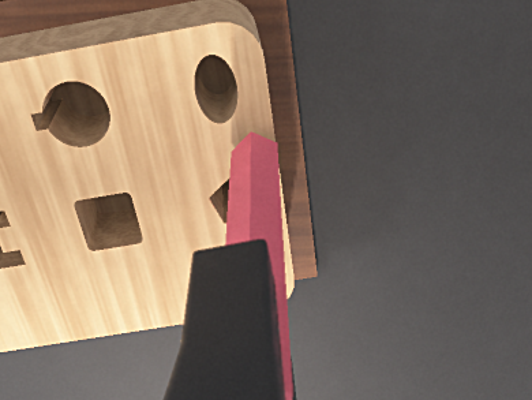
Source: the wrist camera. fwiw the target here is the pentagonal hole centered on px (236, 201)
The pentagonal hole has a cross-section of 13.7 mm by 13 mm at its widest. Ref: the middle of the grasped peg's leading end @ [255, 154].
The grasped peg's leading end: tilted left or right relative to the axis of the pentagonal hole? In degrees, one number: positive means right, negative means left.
+4

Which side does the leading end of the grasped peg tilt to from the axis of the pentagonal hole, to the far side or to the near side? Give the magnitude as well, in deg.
1° to the near side

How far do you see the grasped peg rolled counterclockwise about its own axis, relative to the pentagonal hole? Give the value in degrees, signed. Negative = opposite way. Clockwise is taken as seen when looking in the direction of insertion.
+3

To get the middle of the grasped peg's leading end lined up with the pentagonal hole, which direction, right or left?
left

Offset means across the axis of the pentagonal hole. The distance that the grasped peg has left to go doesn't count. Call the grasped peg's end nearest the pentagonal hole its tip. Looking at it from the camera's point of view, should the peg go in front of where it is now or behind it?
behind

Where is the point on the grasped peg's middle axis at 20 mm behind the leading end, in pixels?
[255, 191]

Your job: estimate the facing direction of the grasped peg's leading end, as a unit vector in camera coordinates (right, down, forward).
[0.03, -0.61, 0.79]

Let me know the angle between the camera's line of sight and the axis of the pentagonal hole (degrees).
26

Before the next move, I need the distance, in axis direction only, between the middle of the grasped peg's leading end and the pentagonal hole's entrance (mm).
1.9

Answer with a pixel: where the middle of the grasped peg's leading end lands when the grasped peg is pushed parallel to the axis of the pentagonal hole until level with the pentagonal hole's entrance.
[255, 151]
